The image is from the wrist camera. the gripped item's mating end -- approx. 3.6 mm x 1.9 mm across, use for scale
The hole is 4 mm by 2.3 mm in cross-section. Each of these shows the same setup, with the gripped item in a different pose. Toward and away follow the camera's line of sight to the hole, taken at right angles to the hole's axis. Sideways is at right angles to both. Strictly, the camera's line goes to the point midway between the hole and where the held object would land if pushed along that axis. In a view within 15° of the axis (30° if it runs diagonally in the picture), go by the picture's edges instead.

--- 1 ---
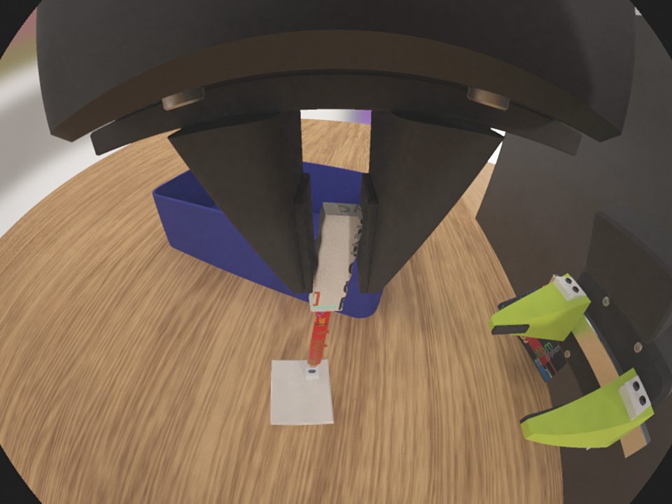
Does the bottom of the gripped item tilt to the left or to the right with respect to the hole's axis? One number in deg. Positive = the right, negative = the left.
-5

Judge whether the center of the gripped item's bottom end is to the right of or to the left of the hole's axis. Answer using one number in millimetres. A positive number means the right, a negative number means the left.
+0.6

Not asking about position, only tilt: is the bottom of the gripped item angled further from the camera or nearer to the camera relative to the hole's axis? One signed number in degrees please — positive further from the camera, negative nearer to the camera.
-2

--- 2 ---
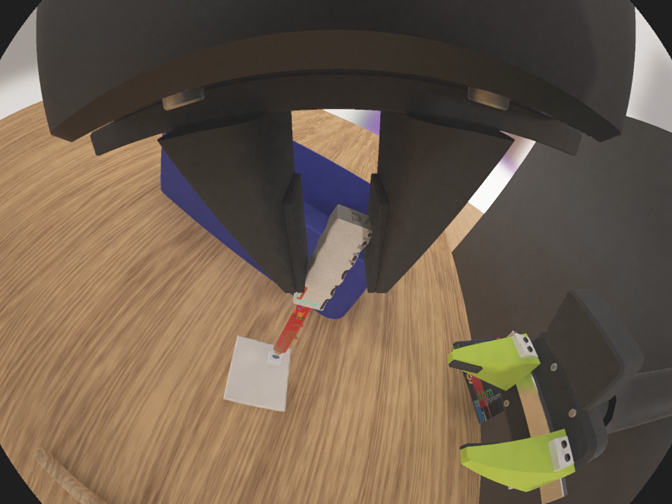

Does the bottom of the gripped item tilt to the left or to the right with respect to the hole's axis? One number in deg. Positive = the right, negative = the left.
0

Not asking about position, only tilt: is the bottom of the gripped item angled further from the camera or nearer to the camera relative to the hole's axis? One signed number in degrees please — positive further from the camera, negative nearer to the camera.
0

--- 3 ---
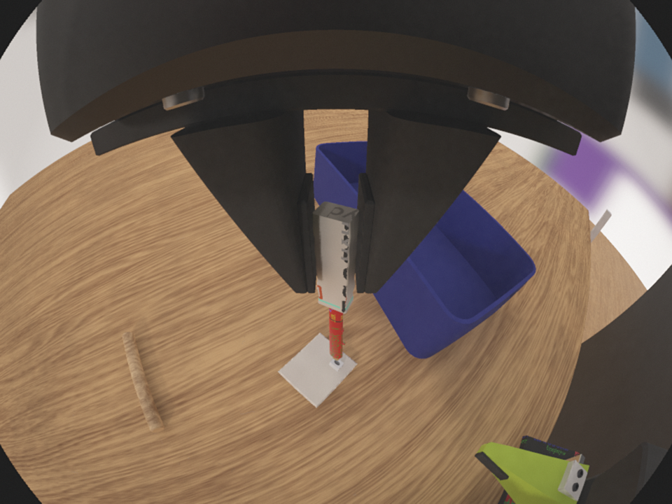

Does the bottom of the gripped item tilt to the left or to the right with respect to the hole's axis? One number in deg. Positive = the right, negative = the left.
+8

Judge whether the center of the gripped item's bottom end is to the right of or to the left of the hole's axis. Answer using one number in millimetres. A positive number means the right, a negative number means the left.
-1.4

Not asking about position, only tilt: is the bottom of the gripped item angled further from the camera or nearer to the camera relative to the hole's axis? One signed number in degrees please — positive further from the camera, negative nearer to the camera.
-3

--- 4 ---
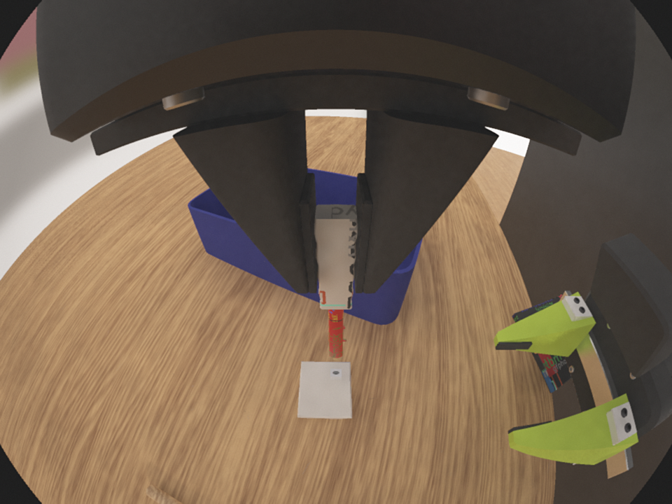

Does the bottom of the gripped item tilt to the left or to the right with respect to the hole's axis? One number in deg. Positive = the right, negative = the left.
0

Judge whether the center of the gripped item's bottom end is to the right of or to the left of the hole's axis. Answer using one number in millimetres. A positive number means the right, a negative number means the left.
0.0

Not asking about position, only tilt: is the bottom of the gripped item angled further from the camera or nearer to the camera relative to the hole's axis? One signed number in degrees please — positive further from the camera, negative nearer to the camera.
0

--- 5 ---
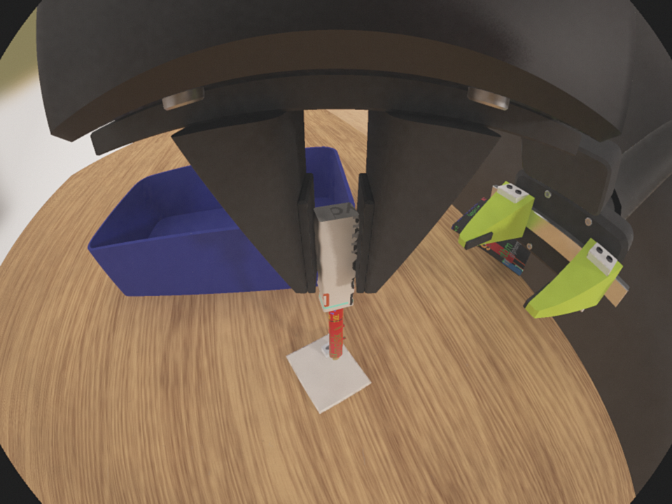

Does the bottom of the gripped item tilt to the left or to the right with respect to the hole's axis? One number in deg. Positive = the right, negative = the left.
-1

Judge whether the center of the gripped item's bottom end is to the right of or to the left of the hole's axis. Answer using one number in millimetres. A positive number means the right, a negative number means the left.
+3.2

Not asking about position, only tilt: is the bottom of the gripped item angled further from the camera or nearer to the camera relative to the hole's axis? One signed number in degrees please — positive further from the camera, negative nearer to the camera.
-3

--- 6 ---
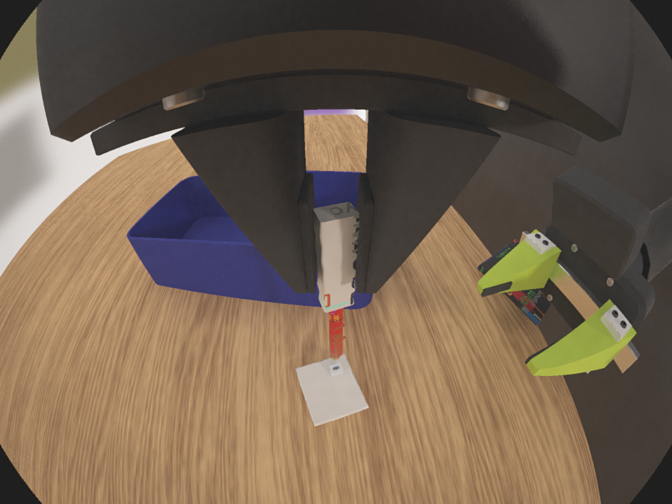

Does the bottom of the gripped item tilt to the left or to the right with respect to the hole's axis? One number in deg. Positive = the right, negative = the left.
0

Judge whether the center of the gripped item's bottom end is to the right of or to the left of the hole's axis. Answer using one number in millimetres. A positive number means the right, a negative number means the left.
0.0

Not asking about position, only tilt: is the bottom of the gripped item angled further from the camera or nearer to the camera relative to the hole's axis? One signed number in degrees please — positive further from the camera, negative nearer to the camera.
0

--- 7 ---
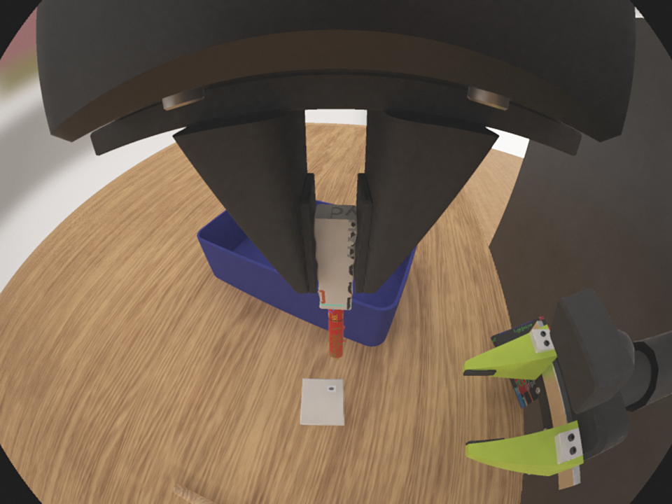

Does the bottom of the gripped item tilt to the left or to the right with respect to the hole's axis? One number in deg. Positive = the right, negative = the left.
0

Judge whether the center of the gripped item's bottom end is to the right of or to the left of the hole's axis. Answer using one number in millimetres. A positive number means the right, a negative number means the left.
+3.2

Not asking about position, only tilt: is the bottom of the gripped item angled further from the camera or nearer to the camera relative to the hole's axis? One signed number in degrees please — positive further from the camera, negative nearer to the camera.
0

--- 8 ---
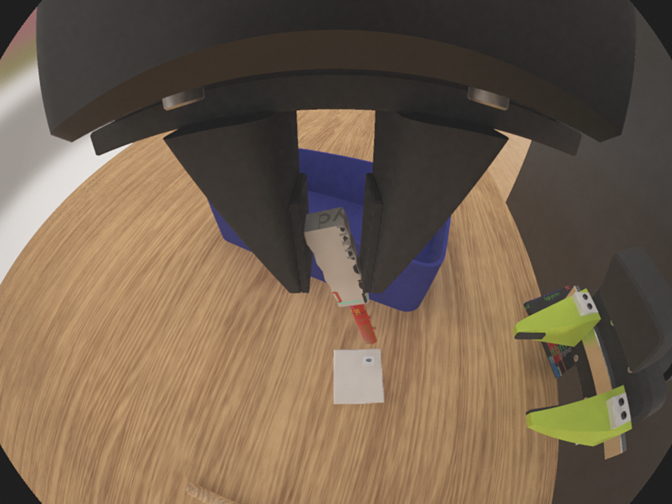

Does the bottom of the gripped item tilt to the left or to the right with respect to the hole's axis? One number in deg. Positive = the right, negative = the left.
+13

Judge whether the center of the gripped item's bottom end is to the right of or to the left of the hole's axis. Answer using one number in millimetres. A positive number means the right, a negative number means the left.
-1.9

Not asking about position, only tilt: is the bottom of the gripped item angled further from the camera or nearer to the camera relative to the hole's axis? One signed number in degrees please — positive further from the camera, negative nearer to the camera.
+6
